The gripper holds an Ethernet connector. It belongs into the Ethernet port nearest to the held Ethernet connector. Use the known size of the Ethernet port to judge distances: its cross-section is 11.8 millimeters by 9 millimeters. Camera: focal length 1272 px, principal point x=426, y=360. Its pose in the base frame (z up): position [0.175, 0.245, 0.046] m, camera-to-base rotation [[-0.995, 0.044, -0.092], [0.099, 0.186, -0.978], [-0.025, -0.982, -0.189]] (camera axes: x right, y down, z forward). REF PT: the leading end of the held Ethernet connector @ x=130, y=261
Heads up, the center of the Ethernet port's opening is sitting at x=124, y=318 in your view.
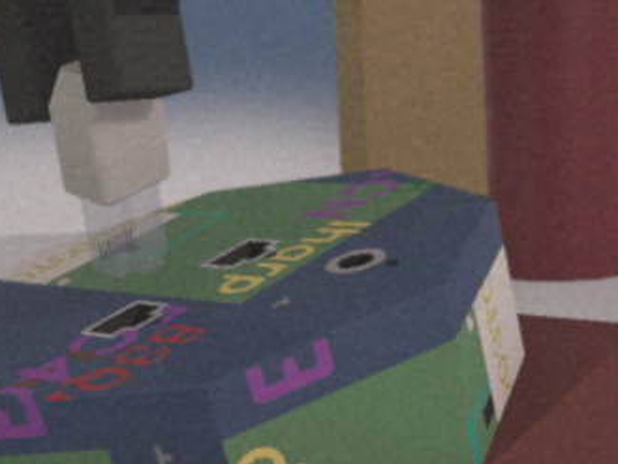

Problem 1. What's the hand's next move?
Swing the Ethernet connector's tail end 8° left and 11° to the far side, pivoting on its tip. Move the Ethernet connector 4.1 mm left and 5.7 mm to the near side. Then slide it straight in.
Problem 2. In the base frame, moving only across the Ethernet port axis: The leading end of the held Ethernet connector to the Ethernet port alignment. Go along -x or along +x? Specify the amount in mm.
2.7 mm +x
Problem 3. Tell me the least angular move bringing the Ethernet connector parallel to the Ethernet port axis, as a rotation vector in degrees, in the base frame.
[9, 9, -4]
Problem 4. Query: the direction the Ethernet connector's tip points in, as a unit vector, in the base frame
[-0.03, -0.37, -0.93]
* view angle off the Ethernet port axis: 71°
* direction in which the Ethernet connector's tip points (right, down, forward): [0.01, 0.84, 0.54]
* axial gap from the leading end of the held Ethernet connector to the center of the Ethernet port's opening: 7.8 mm
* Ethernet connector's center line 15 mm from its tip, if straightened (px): x=104, y=180
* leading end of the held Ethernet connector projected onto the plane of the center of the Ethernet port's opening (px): x=143, y=302
